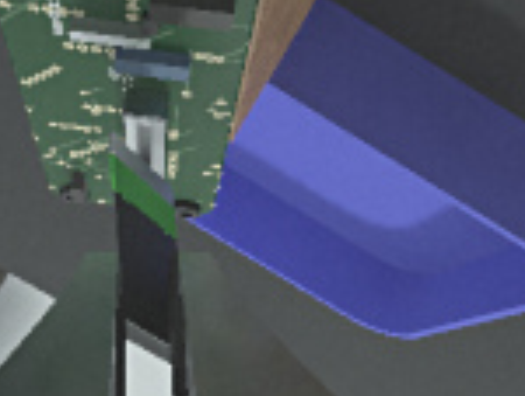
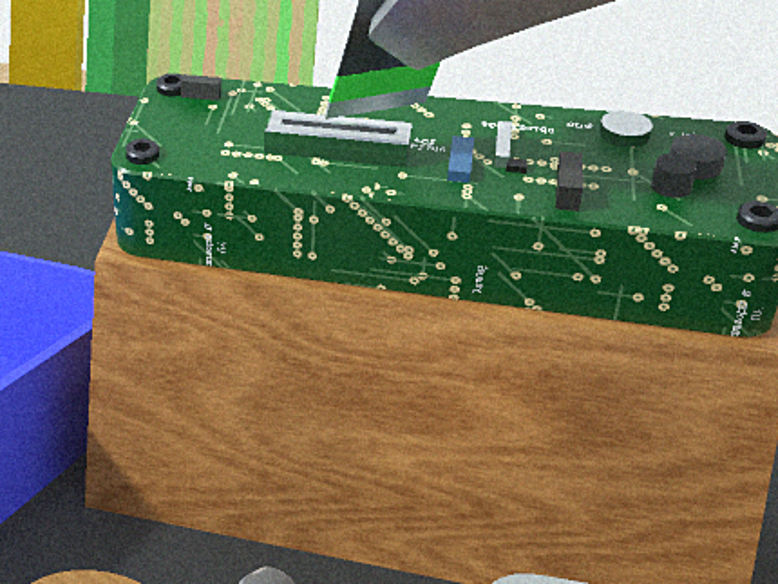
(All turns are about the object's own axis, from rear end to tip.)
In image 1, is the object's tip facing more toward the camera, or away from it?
Away
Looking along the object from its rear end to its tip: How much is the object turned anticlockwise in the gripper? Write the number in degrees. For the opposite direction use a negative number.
32
